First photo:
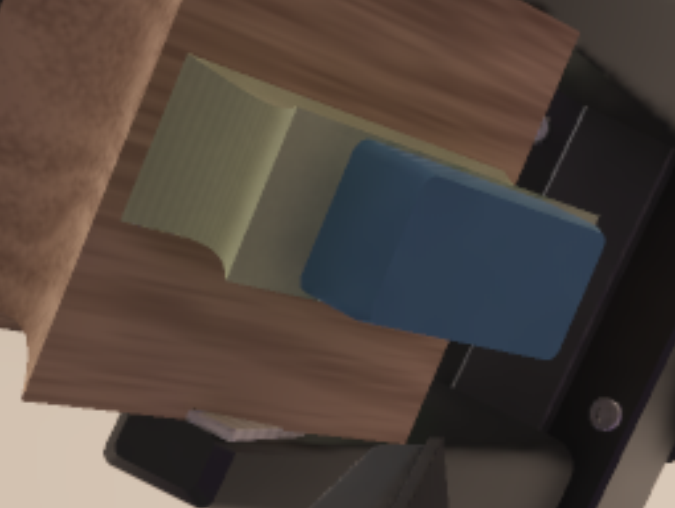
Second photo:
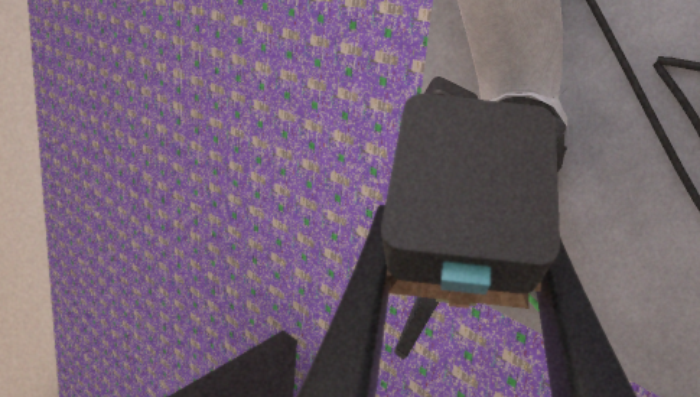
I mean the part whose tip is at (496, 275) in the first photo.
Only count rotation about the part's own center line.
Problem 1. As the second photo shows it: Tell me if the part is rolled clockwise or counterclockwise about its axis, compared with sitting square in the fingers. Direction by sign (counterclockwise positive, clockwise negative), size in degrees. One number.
-4

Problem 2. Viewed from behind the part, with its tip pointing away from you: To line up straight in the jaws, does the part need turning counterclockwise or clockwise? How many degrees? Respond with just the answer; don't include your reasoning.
counterclockwise, 4°

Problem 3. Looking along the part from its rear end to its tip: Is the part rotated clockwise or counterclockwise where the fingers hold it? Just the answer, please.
clockwise
